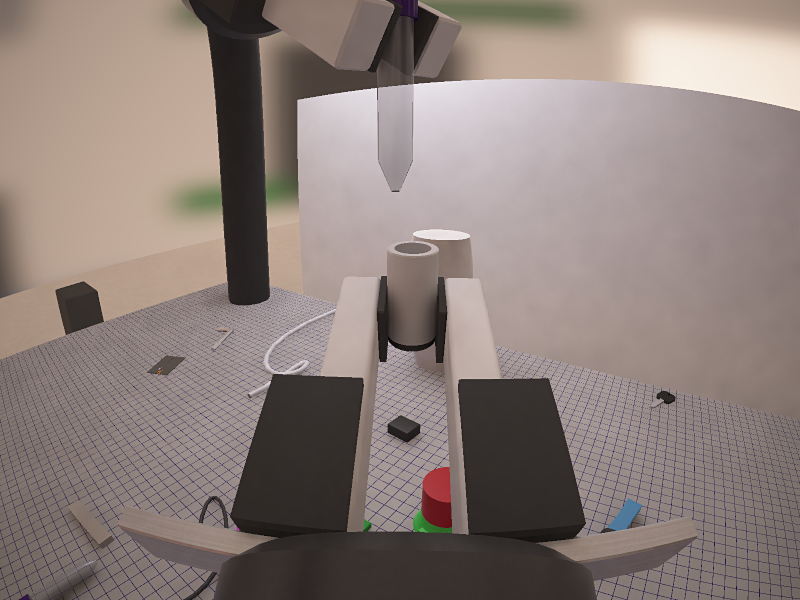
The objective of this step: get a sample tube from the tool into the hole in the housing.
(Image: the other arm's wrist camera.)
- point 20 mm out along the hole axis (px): [413, 186]
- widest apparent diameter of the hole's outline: 37 px
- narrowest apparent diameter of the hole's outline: 11 px
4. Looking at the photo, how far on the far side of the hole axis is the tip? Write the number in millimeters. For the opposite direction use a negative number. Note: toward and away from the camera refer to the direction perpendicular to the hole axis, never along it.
4.2
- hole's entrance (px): [412, 248]
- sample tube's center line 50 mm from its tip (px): [395, 34]
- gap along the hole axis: 17.7 mm
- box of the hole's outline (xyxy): [394, 242, 431, 253]
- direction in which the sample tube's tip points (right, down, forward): [0.00, 0.91, 0.42]
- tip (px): [395, 191]
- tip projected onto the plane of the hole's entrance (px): [395, 244]
